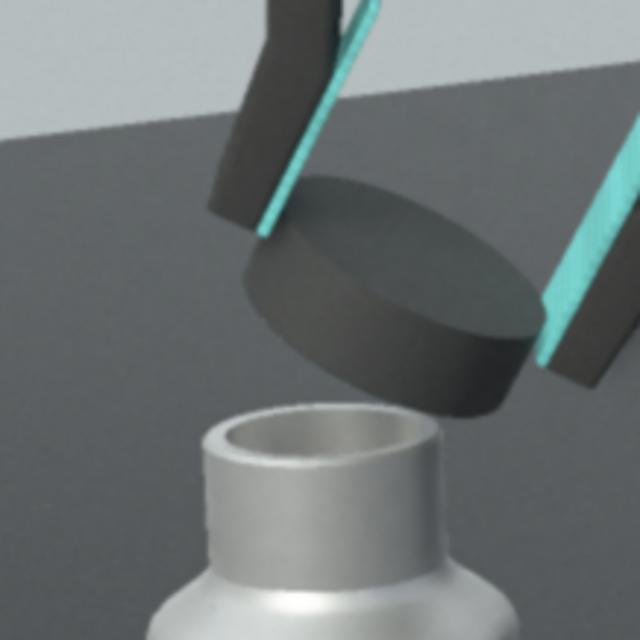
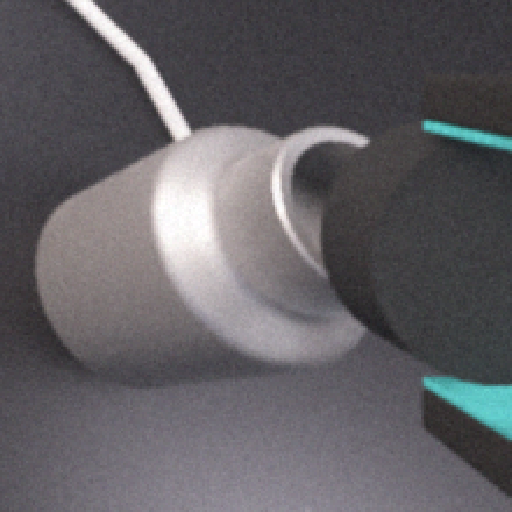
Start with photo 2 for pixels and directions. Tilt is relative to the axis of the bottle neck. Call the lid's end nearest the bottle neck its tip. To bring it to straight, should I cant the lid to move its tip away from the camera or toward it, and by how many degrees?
Tip toward the camera, 17.0°
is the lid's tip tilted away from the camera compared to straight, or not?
yes
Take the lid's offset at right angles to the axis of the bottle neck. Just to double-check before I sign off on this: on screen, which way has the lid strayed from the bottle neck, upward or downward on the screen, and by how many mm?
Downward, 6.6 mm
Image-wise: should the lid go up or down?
Up
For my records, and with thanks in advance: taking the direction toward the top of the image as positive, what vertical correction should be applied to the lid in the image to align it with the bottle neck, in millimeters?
+6.6 mm
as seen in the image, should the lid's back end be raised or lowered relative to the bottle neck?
it should be raised.
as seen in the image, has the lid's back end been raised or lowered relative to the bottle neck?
it's been lowered.
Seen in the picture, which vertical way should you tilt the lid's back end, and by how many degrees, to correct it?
Up, 25.1°
